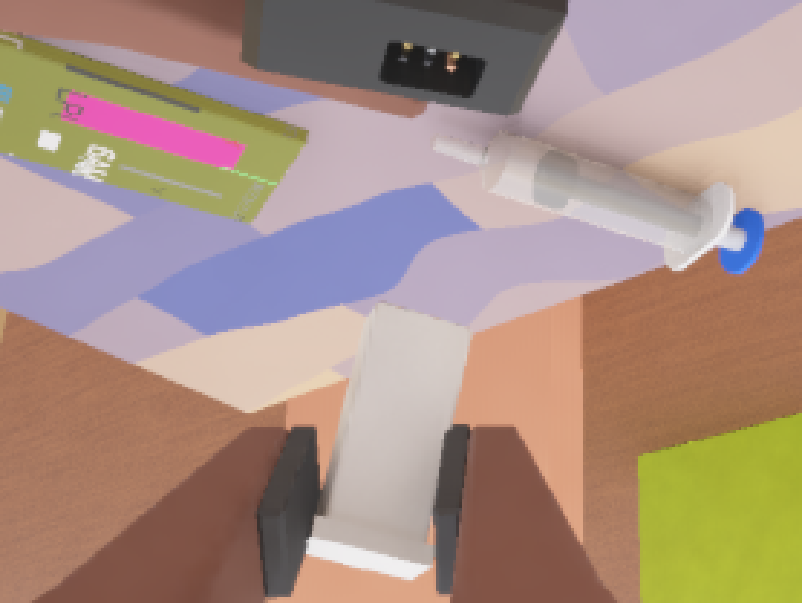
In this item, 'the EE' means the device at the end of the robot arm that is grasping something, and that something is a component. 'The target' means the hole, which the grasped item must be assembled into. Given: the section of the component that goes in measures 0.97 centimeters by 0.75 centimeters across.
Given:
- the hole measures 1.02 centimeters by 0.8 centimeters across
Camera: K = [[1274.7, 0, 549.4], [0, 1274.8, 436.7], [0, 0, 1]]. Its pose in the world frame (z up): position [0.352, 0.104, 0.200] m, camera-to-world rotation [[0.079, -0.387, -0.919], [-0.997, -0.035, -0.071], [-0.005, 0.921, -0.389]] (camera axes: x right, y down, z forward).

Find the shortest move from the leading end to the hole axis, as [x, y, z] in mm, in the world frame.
[1.9, 0.6, 0.2]
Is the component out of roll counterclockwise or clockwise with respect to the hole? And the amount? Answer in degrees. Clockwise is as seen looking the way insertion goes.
Clockwise, 4°
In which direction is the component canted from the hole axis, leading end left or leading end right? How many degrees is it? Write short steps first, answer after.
Leading end at [418, 326]
20 mm back along its center line: [372, 518]
If it were straight, that would be at [401, 523]
The difference has a component of 29.5 px left
At about 10.7 px/mm, that's 29.5 / 10.7 = 2.8 mm
Its back end leans asin(2.8 / 20) = 8° that way, so its leading end points right
So: Right, 8°
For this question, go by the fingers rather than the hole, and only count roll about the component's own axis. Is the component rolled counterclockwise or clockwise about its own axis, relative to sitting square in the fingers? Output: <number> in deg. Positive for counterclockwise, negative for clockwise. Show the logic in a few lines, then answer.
Across its leading end, its midline runs from [370, 311] to [464, 340]
Square in the fingers, that would run from [369, 317] to [466, 334]
So it's rolled about 19° clockwise
So: -19
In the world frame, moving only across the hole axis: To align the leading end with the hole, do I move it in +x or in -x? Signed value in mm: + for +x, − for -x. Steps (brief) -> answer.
Move right ≈ -0.7 mm, along [-0.06, -1.00, 0.03]
Move away from the camera ≈ -1.9 mm, along [-0.99, 0.05, -0.12]
x: -0.7 × -0.06 + -1.9 × -0.99 = 1.9 mm
So: 1.9
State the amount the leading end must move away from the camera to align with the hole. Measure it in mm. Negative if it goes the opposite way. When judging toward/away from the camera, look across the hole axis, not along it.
-1.9
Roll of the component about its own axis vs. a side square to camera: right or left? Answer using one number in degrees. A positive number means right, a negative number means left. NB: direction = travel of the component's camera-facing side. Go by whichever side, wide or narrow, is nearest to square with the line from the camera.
9
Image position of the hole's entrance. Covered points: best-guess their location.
[431, 70]
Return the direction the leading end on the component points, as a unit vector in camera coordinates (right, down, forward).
[0.18, -0.93, 0.32]
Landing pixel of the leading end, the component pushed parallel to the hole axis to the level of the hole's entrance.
[438, 81]
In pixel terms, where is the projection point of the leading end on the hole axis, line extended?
[410, 318]
